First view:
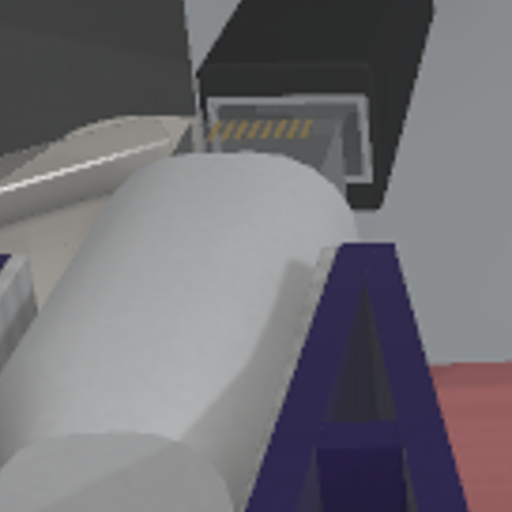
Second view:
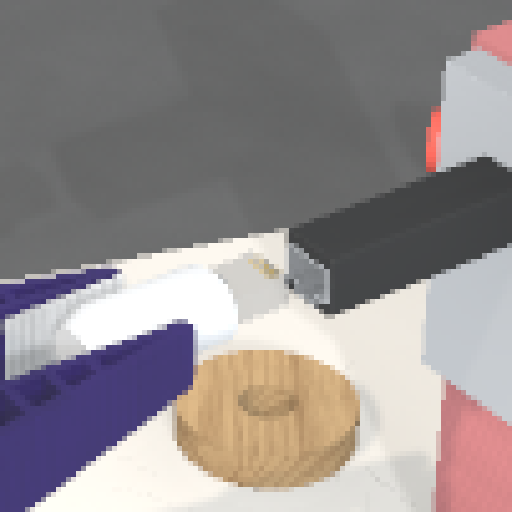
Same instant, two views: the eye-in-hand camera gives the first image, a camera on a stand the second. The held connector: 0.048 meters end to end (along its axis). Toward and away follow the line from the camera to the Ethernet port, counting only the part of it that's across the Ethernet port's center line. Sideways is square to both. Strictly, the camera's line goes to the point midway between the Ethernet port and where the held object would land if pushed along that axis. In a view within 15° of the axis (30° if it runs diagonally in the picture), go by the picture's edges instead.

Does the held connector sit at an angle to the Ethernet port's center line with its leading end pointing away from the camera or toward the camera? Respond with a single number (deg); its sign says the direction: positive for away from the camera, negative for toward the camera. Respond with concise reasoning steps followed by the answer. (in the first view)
If it were straight, the held connector would be seen about 25° from end-on
It's seen about 25° from end-on
Its tail end leans 25 - 25 = 0°
Answer: 0
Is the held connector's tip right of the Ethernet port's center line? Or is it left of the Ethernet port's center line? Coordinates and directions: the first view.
Left
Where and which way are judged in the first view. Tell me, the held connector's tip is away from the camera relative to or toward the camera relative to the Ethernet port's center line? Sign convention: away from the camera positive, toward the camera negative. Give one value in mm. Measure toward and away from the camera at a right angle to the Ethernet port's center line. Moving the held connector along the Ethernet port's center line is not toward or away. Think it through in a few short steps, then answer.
The first view: leading end at (270, 157), Ethernet port at (291, 140)
The second view: leading end at (271, 277), Ethernet port at (308, 273)
Let g be the gap along the axis, d the offset away from the first view's camera, and s the offset to the right in the first view
s ≈ -1.0 mm
In the first view it looks 1.8 mm out along the axis: 0.42 g + 0.91 d + 0.01 s = 1.8
In the second view it looks 6.9 mm out along the axis: 0.83 g + 0.51 d - 0.22 s = 6.9
Solving: g = 9.5 mm, d = -2.4 mm
Answer: -2.4
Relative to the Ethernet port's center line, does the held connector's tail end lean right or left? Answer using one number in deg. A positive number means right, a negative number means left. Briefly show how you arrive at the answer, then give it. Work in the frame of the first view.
Leading end at (270, 157)
30 mm back along its center line: (187, 342)
If it were straight, that would be at (187, 342)
The difference has a component of 0.0 px right
At about 16.25 px/mm, that's 0.0 / 16.25 = 0.0 mm
Its tail end leans asin(0.0 / 30) = 0° that way
Answer: 0
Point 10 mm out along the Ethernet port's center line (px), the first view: (270, 188)
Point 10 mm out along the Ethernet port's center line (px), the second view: (268, 289)
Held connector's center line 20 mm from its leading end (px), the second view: (191, 308)
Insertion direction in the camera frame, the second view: [0.83, -0.26, 0.50]
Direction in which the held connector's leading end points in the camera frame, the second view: [0.83, -0.26, 0.50]
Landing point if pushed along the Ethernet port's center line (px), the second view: (308, 263)
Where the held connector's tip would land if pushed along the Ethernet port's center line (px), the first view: (289, 113)
